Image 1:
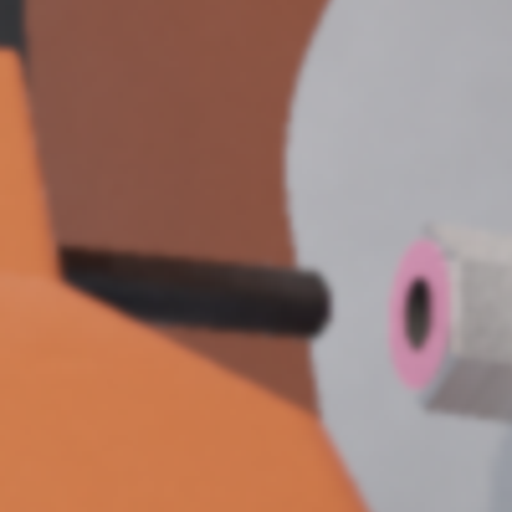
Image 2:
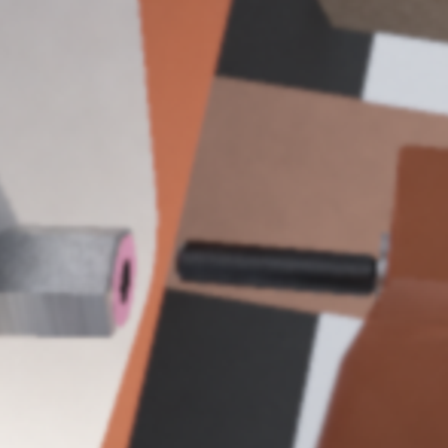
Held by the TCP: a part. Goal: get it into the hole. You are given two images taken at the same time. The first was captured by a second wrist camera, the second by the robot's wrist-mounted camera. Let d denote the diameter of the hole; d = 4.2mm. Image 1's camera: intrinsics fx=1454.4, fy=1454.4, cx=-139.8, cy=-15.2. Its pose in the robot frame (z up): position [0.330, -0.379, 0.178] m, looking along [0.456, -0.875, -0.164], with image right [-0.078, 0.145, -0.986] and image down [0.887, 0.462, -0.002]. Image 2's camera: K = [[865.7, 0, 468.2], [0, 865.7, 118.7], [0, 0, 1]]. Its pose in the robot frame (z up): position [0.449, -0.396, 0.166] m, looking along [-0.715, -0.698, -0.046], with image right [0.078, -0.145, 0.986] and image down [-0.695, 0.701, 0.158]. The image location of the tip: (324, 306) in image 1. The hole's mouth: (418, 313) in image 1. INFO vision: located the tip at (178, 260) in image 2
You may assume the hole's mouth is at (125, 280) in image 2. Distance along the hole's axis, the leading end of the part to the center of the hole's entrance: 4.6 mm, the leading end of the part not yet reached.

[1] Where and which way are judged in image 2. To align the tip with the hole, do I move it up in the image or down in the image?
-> Down
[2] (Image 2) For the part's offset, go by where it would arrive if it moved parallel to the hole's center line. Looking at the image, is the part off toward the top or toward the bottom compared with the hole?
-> It's off toward the top of the image.
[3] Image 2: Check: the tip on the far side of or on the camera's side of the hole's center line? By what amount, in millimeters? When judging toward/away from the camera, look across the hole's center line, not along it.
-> Camera's side, 0.5 mm
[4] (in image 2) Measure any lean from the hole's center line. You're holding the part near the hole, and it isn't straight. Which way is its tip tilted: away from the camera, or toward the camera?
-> away
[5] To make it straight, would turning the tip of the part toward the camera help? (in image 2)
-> Yes
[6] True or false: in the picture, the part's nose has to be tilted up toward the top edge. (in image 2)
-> False
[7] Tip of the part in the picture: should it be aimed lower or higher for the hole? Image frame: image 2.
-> lower
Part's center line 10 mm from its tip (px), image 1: (151, 289)
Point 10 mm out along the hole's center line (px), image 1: (240, 286)
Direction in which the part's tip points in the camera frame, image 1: [0.99, 0.11, 0.07]
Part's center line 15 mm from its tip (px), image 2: (344, 273)
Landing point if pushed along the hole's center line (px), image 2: (125, 259)
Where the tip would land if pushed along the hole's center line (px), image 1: (404, 318)
